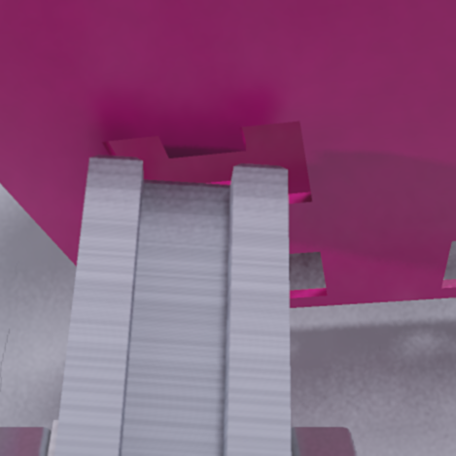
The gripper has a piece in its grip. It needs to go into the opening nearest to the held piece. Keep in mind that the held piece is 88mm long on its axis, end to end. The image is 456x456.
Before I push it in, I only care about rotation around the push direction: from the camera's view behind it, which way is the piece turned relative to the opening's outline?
Clockwise
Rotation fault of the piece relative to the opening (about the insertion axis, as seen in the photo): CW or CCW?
CW
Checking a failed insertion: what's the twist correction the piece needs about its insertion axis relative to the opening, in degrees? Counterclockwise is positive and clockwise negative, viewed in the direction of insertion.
12.7°
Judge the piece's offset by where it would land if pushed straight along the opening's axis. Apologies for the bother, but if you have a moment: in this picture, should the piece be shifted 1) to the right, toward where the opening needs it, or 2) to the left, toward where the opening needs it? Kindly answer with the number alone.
1
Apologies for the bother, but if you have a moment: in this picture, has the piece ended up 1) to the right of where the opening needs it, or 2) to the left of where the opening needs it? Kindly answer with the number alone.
2
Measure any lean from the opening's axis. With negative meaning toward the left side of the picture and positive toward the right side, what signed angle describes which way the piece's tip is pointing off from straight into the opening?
+3.9°
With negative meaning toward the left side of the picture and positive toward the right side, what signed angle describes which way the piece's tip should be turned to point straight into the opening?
-3.9°
